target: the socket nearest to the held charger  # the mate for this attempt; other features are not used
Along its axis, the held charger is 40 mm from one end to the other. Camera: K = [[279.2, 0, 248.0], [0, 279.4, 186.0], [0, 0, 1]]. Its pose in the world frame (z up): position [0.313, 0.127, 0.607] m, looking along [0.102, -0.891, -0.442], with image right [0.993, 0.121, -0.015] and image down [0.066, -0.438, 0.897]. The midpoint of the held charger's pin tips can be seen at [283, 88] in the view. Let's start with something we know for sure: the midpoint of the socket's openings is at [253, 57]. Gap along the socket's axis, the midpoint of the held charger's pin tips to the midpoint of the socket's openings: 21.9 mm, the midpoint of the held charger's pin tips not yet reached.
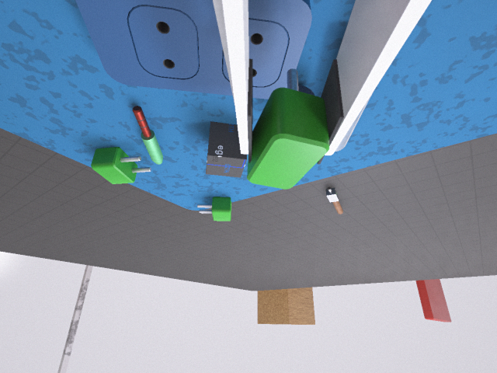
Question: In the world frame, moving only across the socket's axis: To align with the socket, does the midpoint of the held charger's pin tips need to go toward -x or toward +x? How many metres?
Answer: -x, 0.0128 m
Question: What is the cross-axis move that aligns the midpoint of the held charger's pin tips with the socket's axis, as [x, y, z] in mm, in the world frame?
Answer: [-12.8, -3.1, 0.0]
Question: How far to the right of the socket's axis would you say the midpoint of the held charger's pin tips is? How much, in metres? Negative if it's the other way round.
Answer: +0.0131
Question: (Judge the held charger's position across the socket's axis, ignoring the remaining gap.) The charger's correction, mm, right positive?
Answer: -13.1 mm
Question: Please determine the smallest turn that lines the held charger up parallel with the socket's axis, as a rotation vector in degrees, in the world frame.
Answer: [1, 2, 0]
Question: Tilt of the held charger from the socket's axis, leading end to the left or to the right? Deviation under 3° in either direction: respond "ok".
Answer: ok
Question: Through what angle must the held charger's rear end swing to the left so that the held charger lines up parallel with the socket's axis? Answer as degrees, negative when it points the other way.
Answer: -2
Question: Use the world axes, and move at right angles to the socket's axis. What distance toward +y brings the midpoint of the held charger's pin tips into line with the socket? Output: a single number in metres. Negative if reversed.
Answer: -0.0031
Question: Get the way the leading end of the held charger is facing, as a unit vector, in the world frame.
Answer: [0.03, -0.01, -1.00]
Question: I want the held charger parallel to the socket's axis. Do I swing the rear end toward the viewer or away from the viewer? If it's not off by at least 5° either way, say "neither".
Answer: neither
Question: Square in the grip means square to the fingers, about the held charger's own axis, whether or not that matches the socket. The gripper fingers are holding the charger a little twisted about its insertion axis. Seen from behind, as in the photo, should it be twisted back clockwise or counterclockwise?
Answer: Counterclockwise
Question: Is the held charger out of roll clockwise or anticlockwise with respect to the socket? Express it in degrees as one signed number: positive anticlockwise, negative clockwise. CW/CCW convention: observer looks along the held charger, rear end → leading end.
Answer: -10
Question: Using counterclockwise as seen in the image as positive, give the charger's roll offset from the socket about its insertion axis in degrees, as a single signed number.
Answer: -10
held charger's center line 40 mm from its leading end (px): [284, 166]
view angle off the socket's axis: 39°
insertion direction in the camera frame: [0.01, -0.90, 0.44]
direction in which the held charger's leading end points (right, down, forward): [0.05, -0.89, 0.46]
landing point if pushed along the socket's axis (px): [281, 54]
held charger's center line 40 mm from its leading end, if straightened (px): [287, 167]
